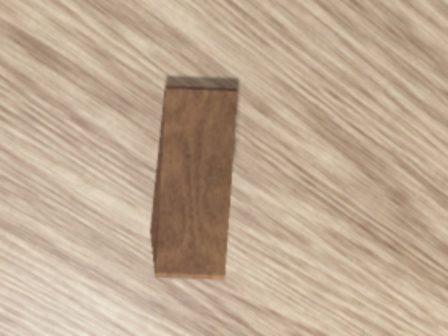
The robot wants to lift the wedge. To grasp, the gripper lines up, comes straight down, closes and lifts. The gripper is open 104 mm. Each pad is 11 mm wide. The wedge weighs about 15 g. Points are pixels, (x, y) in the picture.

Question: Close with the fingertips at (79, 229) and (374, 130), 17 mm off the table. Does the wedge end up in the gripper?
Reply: No
